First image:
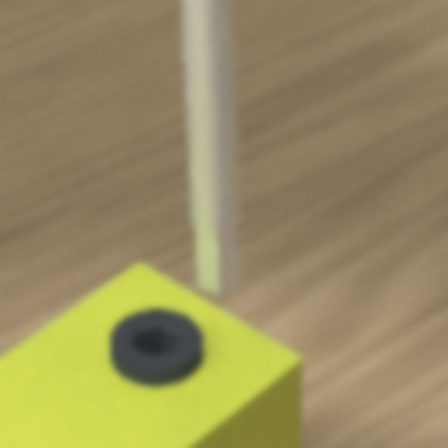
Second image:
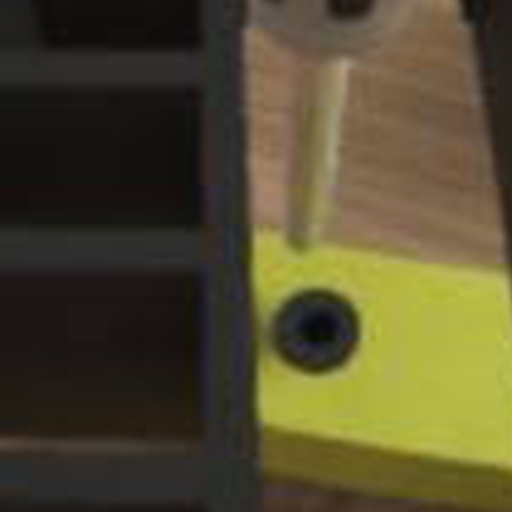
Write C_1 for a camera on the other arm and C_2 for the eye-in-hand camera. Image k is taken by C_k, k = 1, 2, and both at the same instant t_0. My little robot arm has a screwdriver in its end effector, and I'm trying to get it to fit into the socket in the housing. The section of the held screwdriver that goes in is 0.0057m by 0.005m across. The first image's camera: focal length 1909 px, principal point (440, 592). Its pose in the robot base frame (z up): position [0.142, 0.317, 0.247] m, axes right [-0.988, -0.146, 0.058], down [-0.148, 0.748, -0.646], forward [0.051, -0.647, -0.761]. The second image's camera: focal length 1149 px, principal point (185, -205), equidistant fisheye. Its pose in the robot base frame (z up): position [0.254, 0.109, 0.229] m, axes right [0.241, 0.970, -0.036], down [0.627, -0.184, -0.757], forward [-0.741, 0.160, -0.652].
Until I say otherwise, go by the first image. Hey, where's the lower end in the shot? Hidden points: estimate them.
(218, 281)

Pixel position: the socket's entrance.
(156, 338)

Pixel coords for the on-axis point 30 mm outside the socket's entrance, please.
(142, 150)

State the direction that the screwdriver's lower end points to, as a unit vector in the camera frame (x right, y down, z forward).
[-0.06, 0.64, 0.76]

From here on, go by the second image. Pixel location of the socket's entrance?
(317, 326)

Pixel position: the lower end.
(303, 239)

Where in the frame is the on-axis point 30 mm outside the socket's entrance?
(332, 229)

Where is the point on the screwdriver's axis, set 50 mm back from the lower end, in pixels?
(326, 7)

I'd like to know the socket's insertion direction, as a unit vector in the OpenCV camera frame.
[0.04, 0.76, 0.65]

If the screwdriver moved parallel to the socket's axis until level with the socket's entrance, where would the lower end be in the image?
(299, 274)

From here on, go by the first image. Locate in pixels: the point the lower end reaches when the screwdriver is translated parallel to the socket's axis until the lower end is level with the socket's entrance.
(220, 348)

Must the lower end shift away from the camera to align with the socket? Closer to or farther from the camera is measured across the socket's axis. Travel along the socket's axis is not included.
yes

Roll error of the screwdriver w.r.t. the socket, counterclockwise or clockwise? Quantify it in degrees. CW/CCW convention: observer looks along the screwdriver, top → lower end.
Hard to tell from this view: somewhere between 1 degree counterclockwise and 30 degrees counterclockwise. I'd look again from closer, or from another side.

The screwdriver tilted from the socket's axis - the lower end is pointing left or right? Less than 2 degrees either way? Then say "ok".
ok

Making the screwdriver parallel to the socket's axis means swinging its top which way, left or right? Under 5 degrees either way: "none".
none

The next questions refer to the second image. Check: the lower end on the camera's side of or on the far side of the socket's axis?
far side
